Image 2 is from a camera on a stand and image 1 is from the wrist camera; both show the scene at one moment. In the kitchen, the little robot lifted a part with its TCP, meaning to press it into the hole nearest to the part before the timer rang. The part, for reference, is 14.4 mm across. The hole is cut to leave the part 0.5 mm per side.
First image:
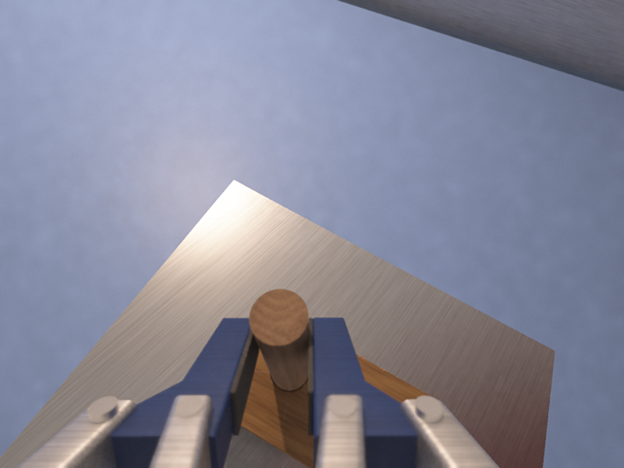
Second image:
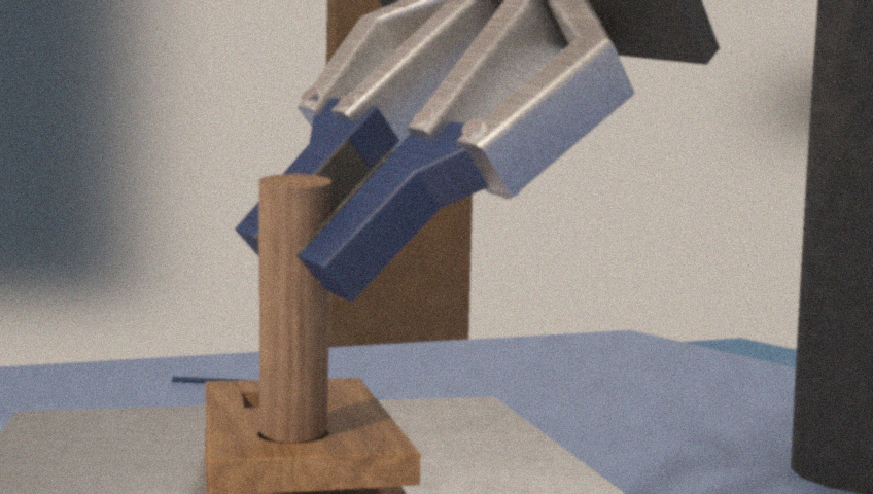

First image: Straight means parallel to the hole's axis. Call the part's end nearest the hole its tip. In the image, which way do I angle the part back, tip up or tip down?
Tip up
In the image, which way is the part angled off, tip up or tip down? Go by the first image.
Tip down
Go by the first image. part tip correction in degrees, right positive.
-9.1
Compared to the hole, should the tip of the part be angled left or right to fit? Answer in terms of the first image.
Left.
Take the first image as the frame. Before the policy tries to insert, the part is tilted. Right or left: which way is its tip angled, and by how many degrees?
Right, 9.1 degrees
